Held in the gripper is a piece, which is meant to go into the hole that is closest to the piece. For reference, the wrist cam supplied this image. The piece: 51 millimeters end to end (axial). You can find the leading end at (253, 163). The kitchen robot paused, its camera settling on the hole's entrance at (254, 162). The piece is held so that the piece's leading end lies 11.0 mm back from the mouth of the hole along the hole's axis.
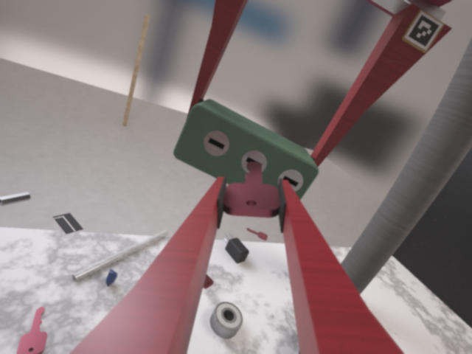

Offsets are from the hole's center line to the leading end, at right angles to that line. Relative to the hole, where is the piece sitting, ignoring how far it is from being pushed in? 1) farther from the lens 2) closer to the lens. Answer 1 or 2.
2
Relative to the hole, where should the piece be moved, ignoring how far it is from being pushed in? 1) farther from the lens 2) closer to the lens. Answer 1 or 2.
1
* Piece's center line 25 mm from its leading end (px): (252, 183)
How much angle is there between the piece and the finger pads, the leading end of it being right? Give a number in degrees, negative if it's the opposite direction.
0
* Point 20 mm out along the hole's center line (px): (253, 174)
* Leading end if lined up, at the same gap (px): (253, 169)
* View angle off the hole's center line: 18°
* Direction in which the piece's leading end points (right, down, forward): [0.09, -0.41, 0.91]
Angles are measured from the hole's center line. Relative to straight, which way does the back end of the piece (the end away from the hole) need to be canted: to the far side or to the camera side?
Camera side
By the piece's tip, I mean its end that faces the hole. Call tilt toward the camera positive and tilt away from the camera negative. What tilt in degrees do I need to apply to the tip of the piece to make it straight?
-2°
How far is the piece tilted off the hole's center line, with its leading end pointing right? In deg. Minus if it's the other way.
0
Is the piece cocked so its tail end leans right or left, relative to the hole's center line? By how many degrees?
0°
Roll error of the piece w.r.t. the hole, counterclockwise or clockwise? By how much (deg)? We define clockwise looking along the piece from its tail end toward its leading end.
25° counterclockwise
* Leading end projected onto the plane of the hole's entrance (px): (253, 157)
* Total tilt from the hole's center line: 2°
